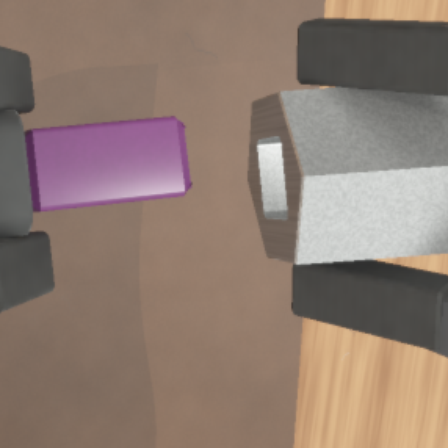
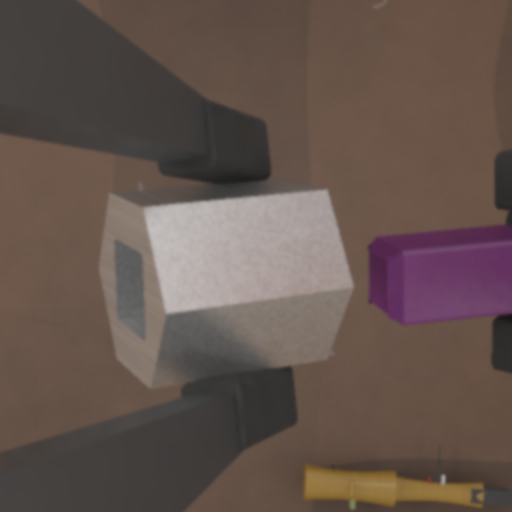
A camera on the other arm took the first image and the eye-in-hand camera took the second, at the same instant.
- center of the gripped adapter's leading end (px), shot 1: [271, 178]
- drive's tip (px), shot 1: [176, 157]
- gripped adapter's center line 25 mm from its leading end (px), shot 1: [428, 166]
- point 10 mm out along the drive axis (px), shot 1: [233, 151]
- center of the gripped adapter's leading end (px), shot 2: [304, 265]
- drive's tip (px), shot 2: [377, 281]
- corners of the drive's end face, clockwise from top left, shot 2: [366, 244], [389, 257], [389, 320], [367, 303]
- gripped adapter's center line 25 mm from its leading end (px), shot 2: [157, 284]
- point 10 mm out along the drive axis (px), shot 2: [320, 287]
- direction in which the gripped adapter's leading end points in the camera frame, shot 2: [0.92, -0.11, 0.37]
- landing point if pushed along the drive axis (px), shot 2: [387, 257]
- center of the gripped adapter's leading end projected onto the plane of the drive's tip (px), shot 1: [191, 186]
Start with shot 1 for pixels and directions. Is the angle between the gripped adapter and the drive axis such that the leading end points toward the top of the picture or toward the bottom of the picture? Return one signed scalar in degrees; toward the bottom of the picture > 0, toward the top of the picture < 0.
-1.6
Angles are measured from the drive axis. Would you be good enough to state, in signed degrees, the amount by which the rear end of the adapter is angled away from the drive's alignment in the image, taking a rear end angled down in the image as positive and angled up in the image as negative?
+1.6°
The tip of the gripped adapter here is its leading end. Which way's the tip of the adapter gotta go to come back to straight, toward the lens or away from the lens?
Toward
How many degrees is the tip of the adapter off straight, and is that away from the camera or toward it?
12.2°, away from the camera
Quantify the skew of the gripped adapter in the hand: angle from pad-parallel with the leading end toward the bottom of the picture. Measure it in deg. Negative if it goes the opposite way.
+1.7
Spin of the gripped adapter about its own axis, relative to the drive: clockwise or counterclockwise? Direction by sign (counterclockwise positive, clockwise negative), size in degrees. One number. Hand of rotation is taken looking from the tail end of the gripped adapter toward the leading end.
+0.4
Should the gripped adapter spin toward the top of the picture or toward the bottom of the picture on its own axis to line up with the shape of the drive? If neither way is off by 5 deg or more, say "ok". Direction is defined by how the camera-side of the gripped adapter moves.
ok
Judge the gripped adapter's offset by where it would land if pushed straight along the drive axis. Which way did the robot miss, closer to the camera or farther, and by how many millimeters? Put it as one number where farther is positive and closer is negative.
-4.5 mm
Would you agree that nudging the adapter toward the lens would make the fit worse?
Yes
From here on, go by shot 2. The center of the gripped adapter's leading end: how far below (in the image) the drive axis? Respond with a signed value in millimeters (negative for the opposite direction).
-3.7
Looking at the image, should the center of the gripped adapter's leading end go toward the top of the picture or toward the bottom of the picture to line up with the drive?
down
